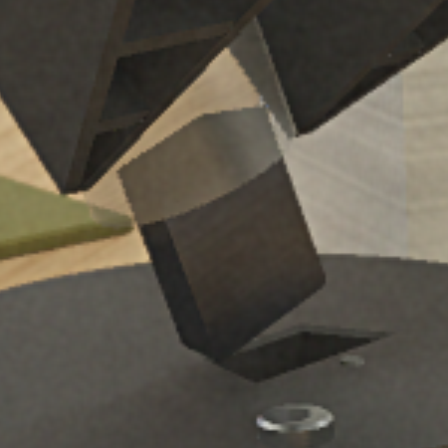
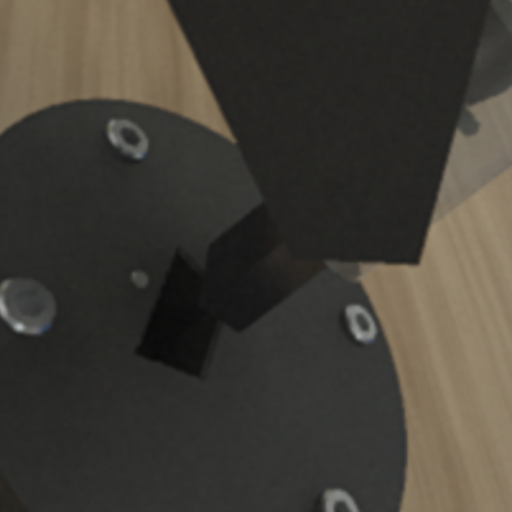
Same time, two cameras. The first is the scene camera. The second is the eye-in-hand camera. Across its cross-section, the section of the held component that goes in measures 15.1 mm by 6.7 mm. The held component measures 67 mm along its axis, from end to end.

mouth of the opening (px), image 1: (289, 349)
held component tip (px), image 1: (249, 321)
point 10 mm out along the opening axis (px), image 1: (284, 244)
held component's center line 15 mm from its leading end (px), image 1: (196, 175)
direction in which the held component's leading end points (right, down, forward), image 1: [0.34, 0.88, 0.33]
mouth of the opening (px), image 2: (188, 316)
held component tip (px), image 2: (221, 292)
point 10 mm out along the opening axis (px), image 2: (241, 276)
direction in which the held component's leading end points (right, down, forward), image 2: [-0.78, 0.61, 0.13]
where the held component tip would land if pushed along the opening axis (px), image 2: (205, 304)
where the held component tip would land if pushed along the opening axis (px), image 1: (251, 354)
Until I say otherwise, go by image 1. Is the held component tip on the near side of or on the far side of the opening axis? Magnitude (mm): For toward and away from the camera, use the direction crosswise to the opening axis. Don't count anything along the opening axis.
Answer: near side, 1.3 mm
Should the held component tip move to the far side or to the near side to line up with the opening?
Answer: far side
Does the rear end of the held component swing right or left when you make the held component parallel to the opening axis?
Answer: right
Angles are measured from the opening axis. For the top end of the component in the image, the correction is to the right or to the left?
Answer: right
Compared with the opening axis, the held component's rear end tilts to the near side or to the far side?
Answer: near side
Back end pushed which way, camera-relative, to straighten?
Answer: Away from the camera.
